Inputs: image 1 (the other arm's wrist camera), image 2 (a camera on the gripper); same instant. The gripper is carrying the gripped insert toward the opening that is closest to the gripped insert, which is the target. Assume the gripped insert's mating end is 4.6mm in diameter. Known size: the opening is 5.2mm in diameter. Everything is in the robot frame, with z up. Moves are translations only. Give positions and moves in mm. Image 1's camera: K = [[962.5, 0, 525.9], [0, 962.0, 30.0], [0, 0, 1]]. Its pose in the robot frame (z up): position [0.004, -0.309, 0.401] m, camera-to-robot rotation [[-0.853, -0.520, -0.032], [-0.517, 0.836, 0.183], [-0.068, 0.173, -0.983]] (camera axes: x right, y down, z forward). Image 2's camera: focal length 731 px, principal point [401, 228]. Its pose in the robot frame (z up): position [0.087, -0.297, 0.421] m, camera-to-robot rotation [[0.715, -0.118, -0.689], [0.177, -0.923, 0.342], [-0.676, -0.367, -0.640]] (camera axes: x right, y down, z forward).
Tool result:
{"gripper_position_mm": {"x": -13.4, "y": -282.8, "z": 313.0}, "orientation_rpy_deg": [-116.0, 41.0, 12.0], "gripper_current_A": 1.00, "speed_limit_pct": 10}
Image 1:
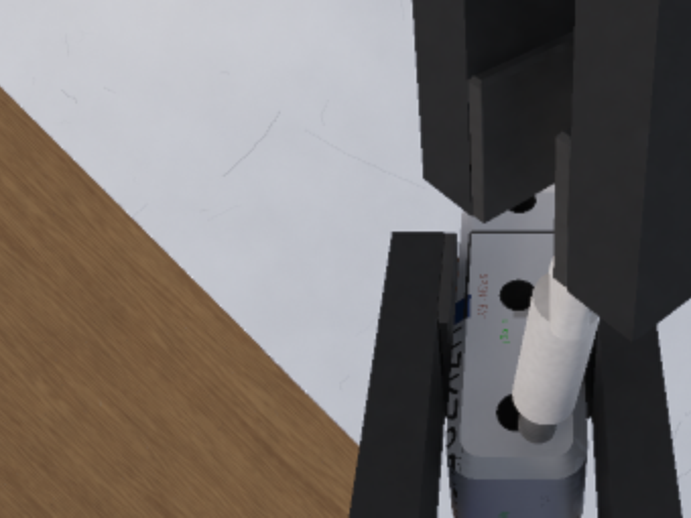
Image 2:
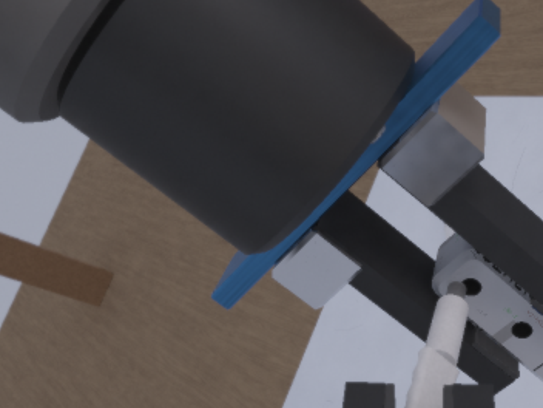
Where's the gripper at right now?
{"x": -13.4, "y": -282.8, "z": 313.0}

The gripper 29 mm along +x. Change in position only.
{"x": 29.0, "y": 0.0, "z": 0.0}
